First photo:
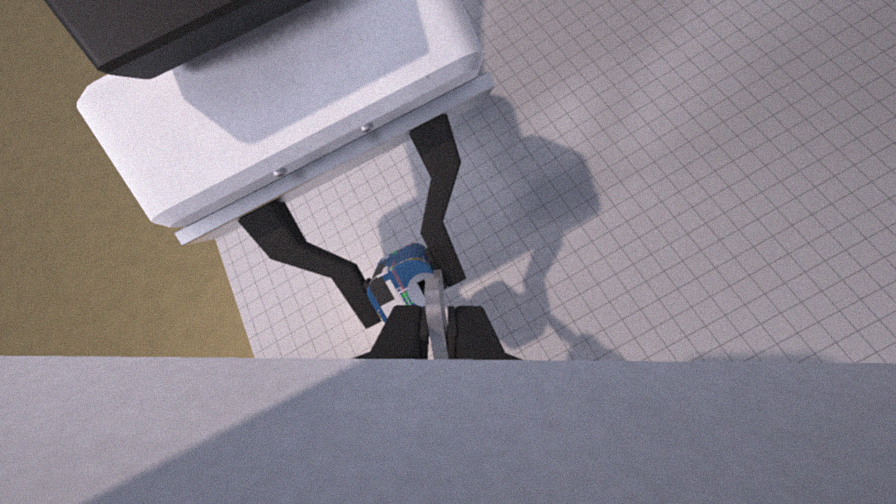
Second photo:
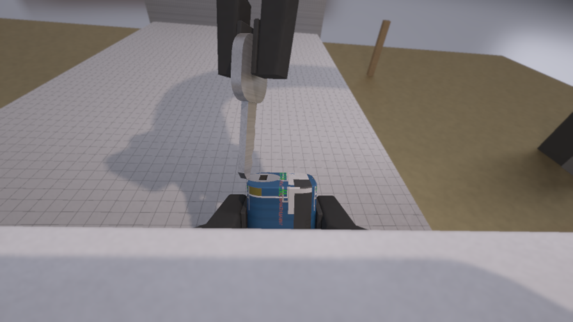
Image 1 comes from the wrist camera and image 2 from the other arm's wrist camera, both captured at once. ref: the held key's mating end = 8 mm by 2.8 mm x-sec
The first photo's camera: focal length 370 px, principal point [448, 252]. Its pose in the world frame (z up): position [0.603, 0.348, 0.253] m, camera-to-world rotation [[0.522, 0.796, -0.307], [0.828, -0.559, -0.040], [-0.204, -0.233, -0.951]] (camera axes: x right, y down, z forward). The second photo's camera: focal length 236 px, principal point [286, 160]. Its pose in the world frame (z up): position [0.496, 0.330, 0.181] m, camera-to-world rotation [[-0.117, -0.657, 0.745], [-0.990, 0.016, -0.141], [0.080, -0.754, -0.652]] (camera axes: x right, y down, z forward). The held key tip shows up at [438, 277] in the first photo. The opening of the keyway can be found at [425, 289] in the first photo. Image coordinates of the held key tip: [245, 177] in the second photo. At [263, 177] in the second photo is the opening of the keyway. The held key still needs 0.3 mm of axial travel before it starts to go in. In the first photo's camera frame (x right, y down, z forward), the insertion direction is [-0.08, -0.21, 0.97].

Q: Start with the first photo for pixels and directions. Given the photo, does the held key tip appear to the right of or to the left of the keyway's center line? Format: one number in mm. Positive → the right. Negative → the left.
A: 6.1
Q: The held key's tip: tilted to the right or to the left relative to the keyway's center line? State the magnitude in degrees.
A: Right, 4 deg
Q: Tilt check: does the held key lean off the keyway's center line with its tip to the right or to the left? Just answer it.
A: Right
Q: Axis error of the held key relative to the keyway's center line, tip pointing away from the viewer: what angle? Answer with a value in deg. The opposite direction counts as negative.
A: -1
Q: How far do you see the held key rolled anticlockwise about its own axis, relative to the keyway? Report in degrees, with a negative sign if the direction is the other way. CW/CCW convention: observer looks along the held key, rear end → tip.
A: -18
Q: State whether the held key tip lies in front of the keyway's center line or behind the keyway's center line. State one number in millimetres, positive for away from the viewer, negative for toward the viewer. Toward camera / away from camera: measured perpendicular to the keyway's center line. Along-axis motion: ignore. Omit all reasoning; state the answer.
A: -4.4
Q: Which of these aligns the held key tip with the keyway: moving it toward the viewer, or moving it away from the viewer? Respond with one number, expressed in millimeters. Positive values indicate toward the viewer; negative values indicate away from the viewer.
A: -4.4
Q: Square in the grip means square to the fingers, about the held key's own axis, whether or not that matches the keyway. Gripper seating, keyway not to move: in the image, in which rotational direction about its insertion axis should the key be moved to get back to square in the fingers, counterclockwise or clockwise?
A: Clockwise
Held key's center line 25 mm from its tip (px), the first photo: [438, 300]
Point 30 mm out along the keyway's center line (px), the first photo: [427, 319]
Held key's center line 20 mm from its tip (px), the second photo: [248, 128]
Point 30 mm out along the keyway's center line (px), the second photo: [263, 102]
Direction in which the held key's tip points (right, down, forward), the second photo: [-0.09, 0.98, 0.18]
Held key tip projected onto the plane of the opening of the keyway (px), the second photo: [245, 178]
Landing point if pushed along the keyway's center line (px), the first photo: [438, 276]
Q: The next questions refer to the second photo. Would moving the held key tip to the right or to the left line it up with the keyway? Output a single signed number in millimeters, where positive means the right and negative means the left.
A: 7.4
